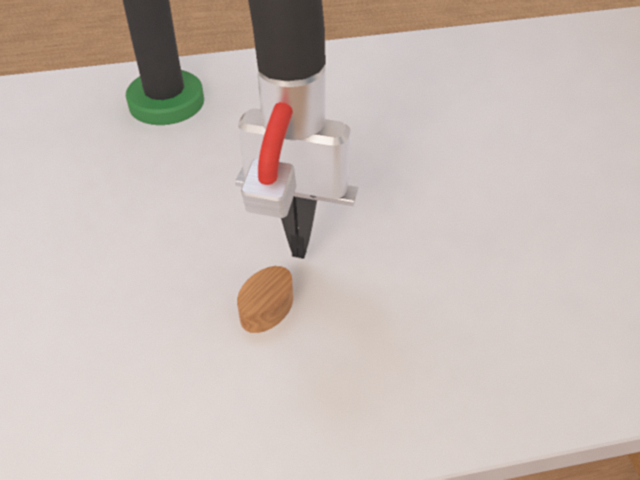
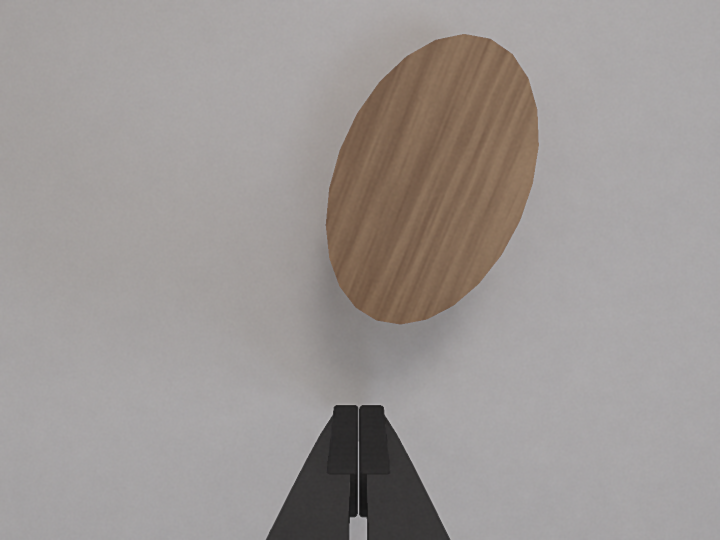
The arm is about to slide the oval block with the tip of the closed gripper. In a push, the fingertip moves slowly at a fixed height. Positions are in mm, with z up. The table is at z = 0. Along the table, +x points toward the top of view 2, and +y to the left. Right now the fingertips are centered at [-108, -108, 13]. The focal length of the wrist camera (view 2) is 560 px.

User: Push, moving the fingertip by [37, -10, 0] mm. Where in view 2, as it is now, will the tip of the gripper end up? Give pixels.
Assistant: [401, 272]

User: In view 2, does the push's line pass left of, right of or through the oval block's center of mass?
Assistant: Through it

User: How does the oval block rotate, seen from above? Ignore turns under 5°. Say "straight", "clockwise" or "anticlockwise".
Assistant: straight

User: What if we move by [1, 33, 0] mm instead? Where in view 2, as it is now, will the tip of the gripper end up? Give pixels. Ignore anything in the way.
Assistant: [219, 421]

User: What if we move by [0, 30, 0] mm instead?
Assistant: [233, 423]
